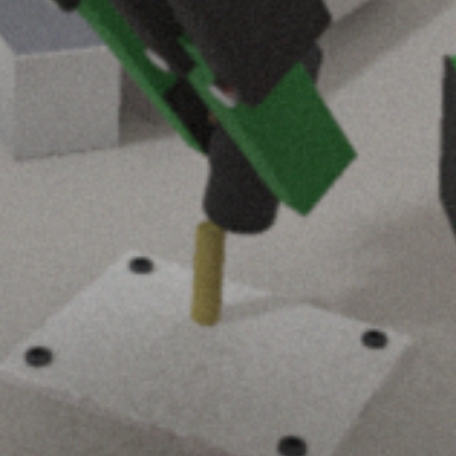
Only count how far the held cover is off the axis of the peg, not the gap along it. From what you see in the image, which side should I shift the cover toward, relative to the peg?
The left

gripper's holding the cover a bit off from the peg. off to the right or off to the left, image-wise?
to the right

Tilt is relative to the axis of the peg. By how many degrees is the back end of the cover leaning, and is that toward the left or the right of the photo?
8°, toward the right.

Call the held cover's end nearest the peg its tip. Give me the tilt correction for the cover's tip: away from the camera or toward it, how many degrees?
Toward the camera, 10°

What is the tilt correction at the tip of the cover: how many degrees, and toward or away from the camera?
10° toward the camera

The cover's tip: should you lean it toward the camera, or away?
toward

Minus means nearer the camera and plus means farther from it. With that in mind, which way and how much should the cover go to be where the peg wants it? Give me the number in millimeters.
+1.9 mm
